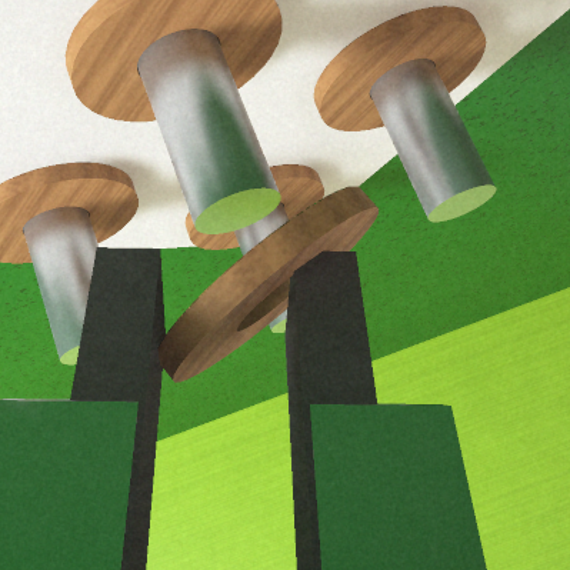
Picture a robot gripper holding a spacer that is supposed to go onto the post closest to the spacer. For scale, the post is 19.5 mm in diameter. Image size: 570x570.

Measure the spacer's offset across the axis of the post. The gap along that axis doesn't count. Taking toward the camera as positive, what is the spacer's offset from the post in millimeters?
13.2 mm
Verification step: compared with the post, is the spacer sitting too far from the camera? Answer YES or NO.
NO
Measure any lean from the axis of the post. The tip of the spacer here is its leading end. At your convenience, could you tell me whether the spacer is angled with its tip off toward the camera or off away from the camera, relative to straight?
Toward
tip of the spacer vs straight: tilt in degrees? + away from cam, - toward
-8°
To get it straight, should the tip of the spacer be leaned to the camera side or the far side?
Lean it 8° to the far side.
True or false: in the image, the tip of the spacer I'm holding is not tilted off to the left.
False
